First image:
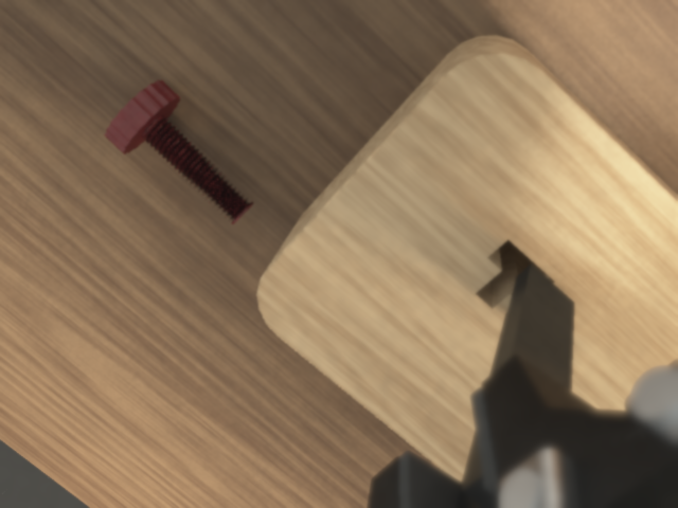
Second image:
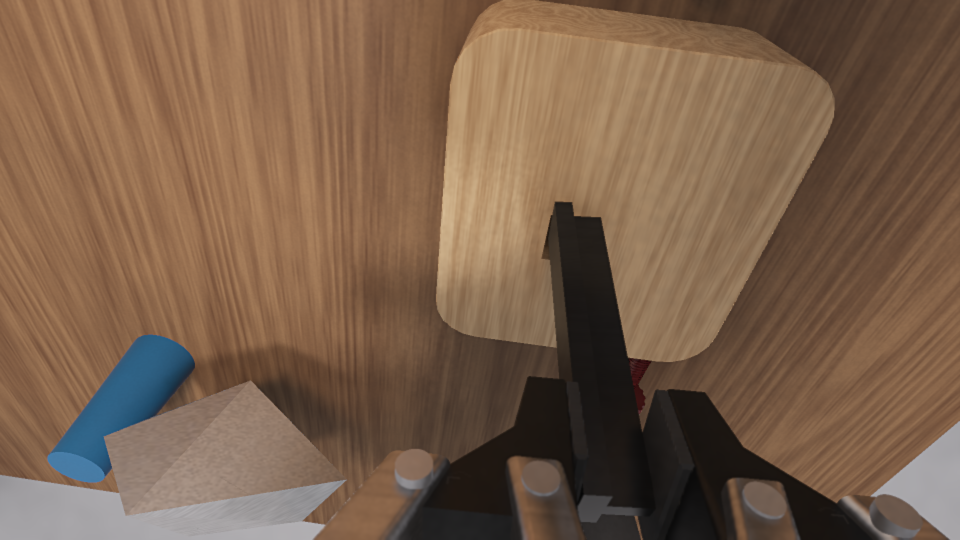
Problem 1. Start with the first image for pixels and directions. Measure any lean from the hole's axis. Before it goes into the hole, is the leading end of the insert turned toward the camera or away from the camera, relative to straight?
away
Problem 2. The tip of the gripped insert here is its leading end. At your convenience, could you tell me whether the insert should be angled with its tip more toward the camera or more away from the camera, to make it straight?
Toward
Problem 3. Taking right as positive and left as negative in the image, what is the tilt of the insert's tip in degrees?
8°
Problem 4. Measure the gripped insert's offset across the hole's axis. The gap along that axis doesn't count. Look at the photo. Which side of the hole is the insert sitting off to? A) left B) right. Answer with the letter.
B
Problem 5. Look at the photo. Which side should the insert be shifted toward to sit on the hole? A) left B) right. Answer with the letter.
A
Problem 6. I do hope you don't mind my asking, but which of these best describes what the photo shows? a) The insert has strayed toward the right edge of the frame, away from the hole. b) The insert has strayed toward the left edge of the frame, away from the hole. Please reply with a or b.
a
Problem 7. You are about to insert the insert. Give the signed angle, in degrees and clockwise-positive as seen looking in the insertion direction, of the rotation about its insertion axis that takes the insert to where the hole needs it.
+3°
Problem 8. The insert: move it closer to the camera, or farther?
Closer
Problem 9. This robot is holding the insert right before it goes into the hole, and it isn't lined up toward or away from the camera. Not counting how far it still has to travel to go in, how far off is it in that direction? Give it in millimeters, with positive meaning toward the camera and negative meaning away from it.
-4.7 mm
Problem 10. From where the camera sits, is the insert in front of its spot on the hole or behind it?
behind
